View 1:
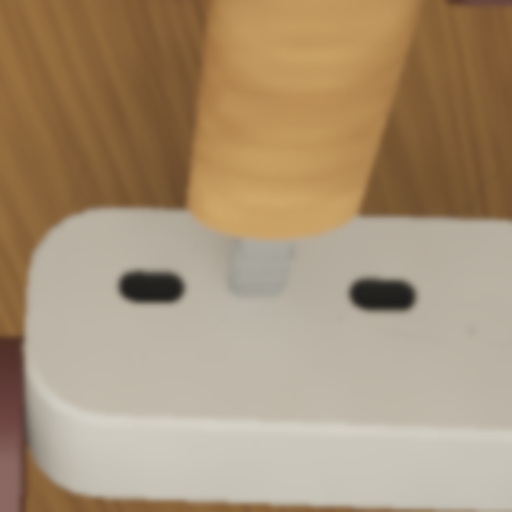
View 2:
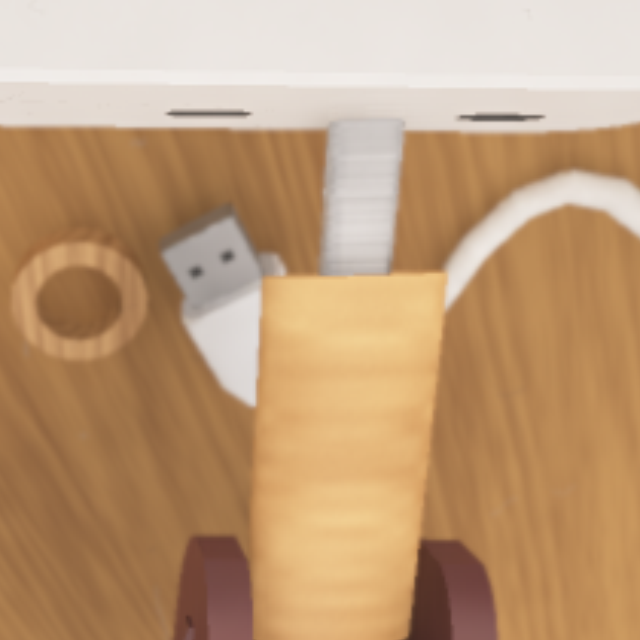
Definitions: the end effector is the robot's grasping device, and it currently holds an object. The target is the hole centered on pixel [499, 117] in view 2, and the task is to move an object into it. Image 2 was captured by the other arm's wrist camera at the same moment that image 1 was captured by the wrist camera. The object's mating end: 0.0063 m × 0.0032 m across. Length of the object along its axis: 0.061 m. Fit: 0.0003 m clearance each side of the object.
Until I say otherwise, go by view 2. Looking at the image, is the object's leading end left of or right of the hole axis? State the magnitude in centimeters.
Left, 1.05 cm
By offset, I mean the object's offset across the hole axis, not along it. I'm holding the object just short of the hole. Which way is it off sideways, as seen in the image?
Left.
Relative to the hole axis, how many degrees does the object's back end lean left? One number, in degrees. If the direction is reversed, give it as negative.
-2
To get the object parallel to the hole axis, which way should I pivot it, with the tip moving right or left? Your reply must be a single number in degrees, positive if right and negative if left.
+2
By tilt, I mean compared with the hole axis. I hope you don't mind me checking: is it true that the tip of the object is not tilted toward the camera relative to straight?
No
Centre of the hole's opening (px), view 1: [151, 286]
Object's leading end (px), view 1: [256, 285]
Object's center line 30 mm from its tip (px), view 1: [304, 51]
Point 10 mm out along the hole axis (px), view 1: [161, 225]
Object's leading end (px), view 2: [366, 120]
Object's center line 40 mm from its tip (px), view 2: [330, 575]
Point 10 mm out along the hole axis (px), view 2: [480, 245]
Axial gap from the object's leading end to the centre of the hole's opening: 0.03 cm
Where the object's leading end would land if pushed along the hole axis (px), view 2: [367, 116]
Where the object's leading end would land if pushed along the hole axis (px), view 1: [255, 287]
